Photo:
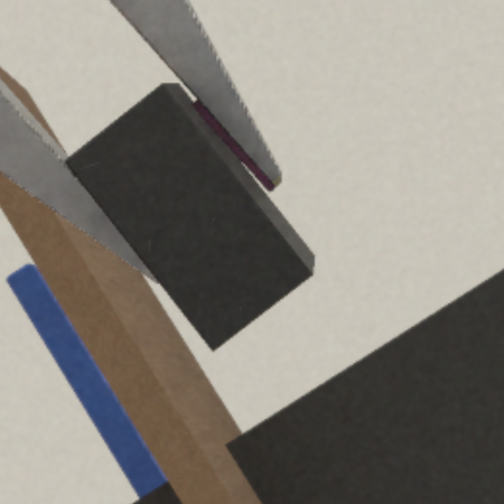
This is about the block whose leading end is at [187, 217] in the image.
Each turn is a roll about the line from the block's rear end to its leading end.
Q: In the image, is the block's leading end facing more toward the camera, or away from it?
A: toward

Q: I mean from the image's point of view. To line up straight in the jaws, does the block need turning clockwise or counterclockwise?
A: counterclockwise
